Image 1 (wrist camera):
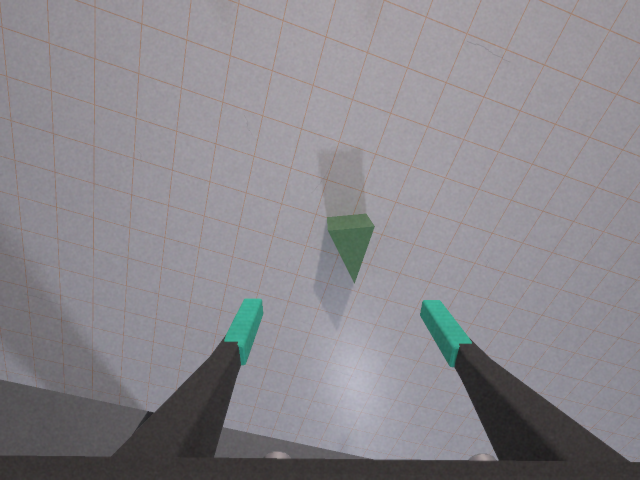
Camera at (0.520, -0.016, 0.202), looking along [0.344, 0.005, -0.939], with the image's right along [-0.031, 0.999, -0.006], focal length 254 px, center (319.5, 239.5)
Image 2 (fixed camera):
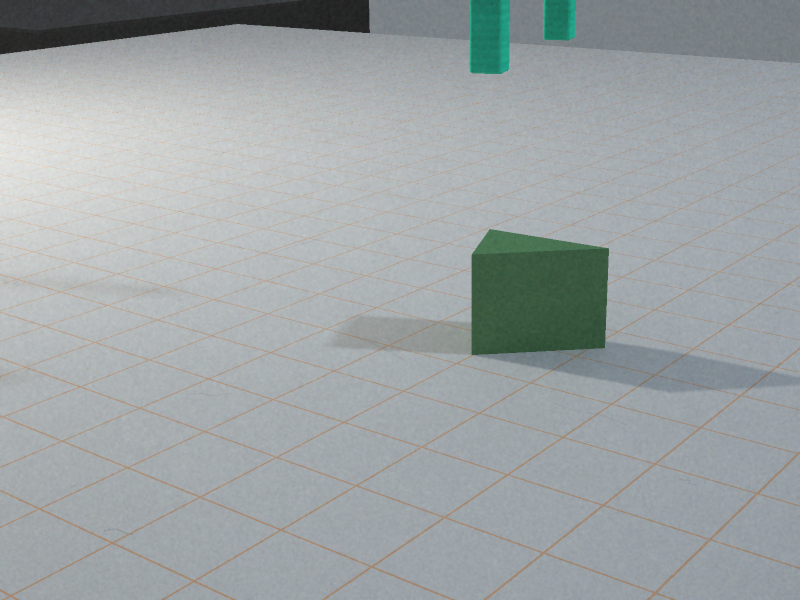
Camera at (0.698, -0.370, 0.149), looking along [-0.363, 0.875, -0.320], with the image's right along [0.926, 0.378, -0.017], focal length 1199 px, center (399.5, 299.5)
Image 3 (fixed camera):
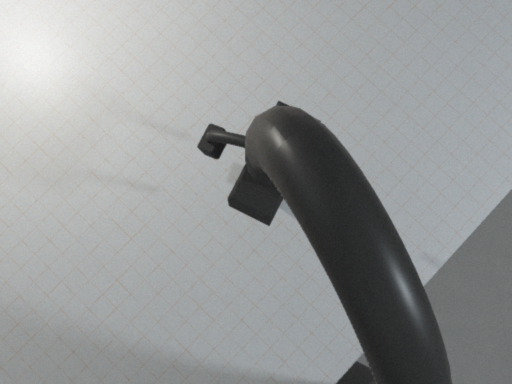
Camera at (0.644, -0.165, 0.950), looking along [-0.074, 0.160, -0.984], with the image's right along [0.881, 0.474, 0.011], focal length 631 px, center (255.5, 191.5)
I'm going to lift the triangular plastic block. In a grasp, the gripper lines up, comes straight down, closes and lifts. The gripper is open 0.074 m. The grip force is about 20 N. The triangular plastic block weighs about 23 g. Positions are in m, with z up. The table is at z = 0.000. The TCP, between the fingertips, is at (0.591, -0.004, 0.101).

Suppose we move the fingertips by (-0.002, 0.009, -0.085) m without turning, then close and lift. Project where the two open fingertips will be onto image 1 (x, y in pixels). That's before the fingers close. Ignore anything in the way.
(298, 240) and (393, 241)

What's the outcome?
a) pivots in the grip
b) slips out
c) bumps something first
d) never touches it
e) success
e
